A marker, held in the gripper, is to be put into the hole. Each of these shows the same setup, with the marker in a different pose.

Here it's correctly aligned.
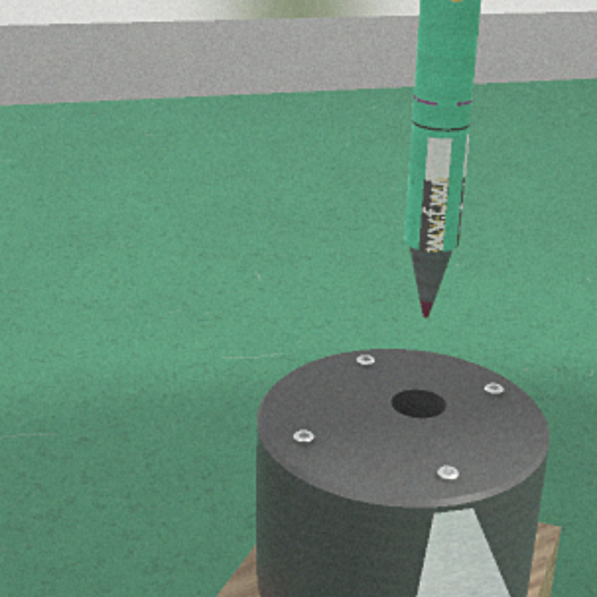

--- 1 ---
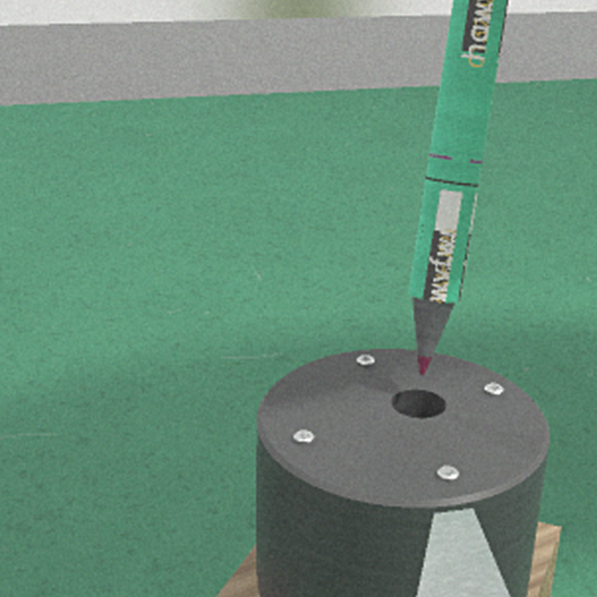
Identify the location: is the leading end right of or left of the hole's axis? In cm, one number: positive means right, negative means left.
0.02
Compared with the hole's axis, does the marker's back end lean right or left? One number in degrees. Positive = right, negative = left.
4.3
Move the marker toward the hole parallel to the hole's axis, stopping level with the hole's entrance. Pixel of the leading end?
(419, 400)

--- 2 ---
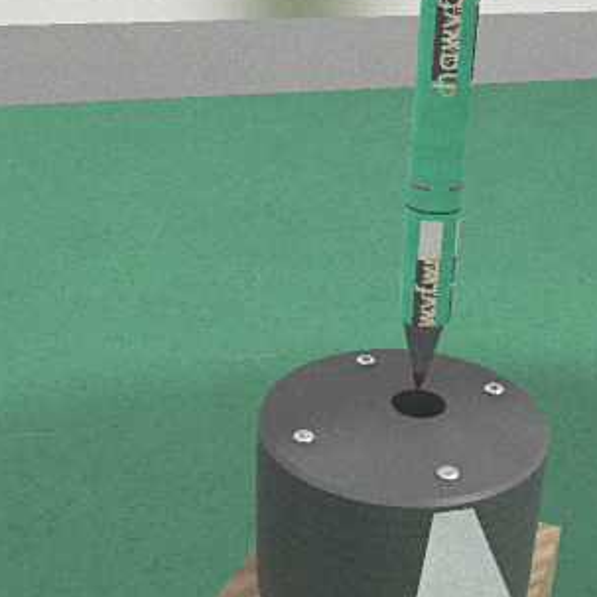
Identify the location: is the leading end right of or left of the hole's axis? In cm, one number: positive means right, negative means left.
-0.04
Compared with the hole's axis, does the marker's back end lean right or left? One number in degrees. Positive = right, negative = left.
0.2
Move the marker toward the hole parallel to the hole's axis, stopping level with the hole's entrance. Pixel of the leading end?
(417, 397)

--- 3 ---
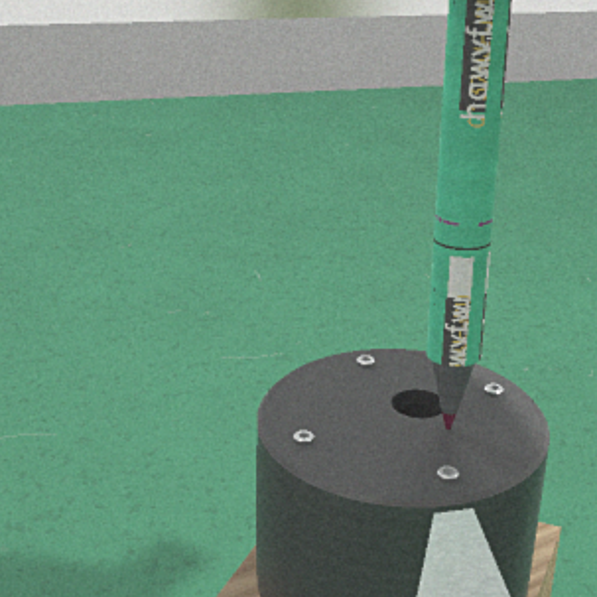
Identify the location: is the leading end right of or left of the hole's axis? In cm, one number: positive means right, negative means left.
0.67
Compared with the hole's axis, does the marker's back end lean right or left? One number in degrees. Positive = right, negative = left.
-0.9
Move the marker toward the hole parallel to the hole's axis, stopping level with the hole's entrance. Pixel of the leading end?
(448, 429)

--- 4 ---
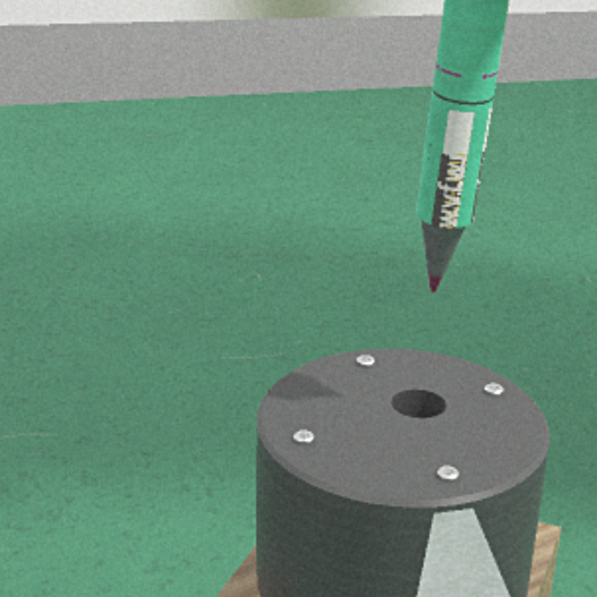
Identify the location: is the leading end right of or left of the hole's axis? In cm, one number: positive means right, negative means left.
0.11
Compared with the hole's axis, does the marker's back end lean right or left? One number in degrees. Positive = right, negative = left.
3.3
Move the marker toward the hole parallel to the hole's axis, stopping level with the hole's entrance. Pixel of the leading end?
(422, 416)

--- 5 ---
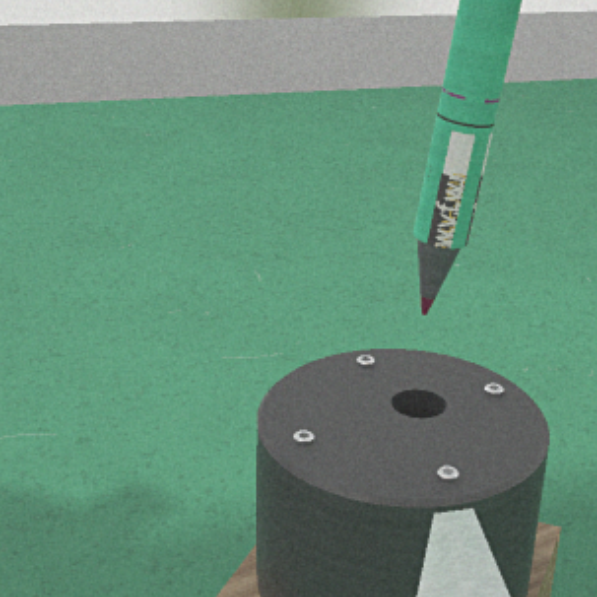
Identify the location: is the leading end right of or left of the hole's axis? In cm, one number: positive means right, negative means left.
-0.04
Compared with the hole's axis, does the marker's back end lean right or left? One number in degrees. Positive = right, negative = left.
6.8
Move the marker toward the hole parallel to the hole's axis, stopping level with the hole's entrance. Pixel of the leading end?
(416, 407)
